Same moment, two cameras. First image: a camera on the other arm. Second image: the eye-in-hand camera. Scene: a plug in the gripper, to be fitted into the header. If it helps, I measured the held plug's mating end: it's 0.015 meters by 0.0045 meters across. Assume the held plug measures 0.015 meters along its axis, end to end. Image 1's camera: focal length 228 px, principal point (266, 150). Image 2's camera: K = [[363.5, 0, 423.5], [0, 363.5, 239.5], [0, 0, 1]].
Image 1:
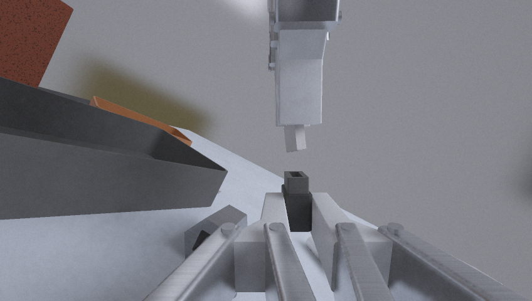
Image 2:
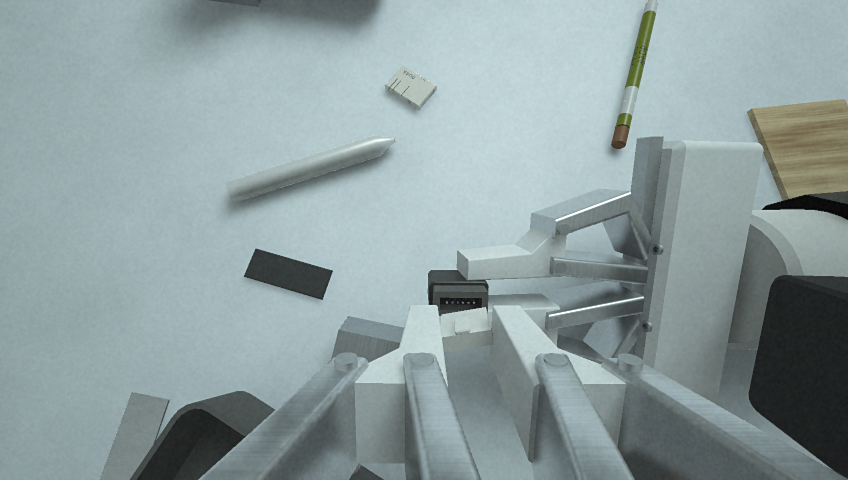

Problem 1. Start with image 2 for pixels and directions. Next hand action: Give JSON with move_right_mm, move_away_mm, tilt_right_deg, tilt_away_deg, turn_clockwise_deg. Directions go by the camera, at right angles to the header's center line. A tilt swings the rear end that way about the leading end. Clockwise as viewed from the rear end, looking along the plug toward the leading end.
{"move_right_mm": 0.0, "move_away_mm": 0.0, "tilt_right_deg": 8, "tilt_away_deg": -3, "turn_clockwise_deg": 14}
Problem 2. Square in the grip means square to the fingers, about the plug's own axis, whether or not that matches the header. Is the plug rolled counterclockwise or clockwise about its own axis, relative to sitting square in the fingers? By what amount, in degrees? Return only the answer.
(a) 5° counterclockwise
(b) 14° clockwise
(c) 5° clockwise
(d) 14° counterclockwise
d
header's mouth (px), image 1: (295, 174)
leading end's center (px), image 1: (295, 151)
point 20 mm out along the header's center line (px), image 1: (295, 132)
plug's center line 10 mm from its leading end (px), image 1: (293, 130)
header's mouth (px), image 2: (460, 304)
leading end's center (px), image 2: (464, 316)
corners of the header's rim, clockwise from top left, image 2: (440, 297), (482, 297), (481, 310), (439, 310)
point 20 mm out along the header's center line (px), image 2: (468, 327)
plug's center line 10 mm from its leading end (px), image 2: (464, 332)
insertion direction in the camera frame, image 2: [-0.02, -0.19, 0.98]
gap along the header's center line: 11.3 mm
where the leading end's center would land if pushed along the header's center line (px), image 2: (460, 304)
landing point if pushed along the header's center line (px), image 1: (295, 174)
